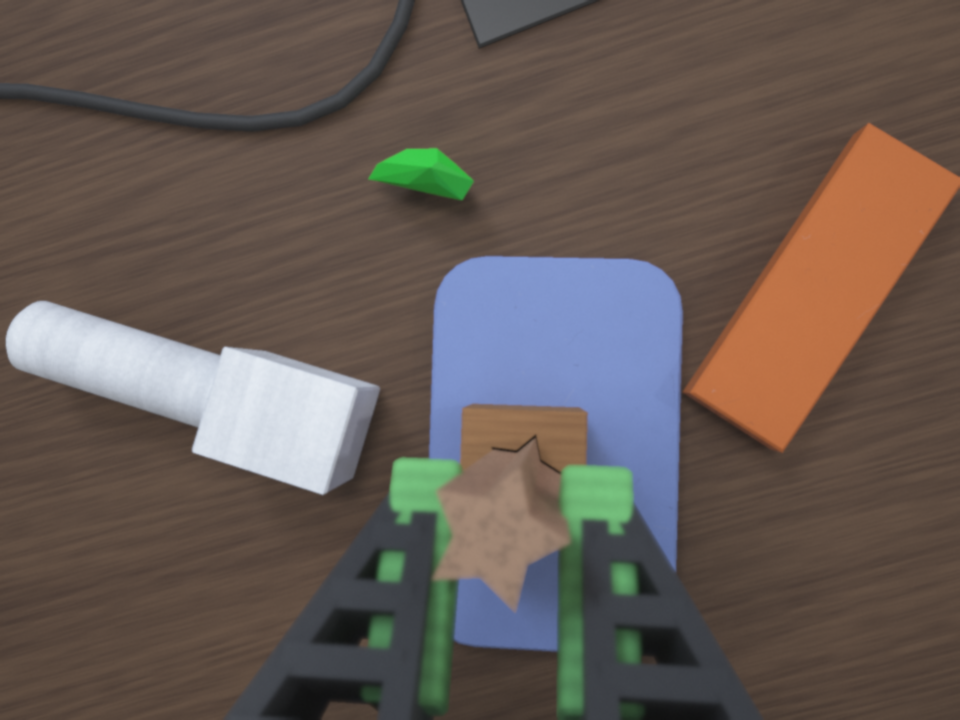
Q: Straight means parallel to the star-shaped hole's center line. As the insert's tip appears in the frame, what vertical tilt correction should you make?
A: Tip tilted up
